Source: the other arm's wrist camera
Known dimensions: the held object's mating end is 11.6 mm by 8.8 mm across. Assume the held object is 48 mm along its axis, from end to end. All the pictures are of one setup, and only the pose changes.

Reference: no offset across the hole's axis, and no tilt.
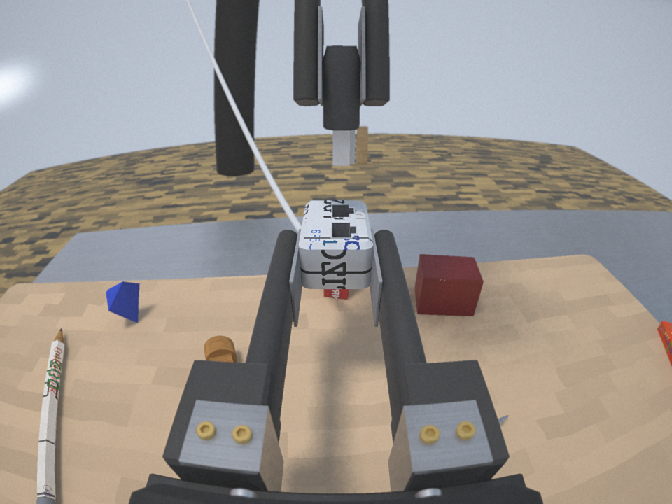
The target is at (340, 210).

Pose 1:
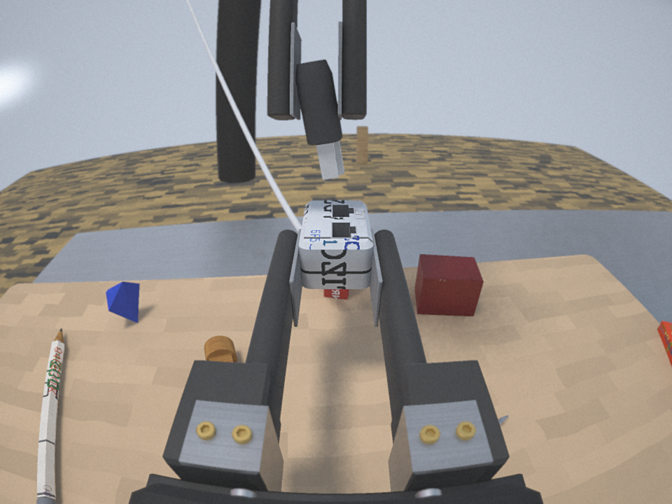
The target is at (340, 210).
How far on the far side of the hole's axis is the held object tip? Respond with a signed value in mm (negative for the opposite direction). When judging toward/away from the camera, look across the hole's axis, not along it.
0.0

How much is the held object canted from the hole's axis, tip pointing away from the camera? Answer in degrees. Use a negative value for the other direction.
-2

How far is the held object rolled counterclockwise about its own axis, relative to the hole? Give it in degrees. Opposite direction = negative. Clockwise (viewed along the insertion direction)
-2
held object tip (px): (331, 174)
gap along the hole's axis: 17.0 mm

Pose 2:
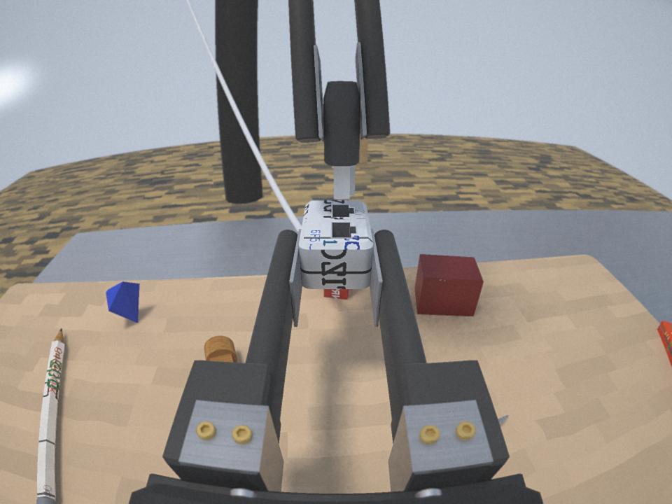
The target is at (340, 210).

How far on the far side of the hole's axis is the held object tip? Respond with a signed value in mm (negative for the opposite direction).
0.1

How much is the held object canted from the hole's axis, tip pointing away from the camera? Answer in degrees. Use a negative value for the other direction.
0

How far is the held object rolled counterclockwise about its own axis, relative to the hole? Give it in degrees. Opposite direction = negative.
0
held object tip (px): (341, 193)
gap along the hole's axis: 8.1 mm

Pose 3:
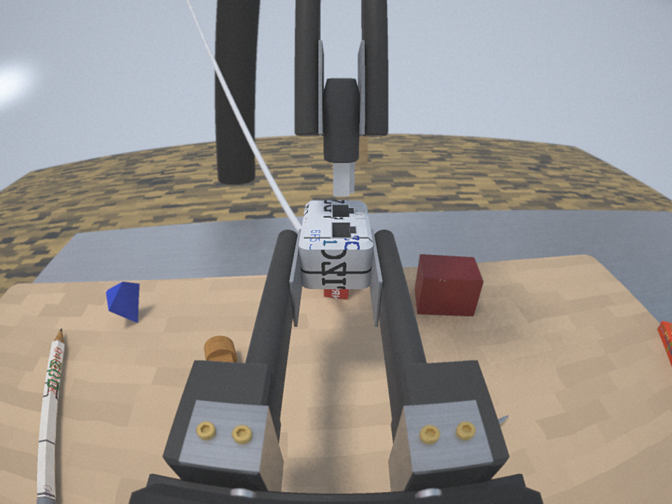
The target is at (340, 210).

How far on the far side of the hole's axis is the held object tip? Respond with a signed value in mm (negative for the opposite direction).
0.0

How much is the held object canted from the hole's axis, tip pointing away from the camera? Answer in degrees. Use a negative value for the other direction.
0

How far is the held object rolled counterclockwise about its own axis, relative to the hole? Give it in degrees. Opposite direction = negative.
0
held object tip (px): (341, 191)
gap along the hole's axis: 9.4 mm

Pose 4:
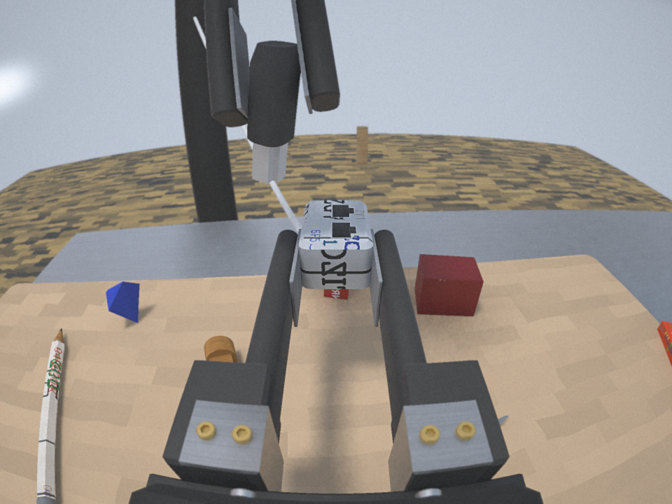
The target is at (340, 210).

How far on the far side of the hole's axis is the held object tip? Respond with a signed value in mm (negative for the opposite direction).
-18.5

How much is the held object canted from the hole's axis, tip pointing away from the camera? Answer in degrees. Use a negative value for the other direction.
10

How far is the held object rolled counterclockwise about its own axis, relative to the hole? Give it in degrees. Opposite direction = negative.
-24
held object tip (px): (268, 175)
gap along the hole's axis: 24.6 mm
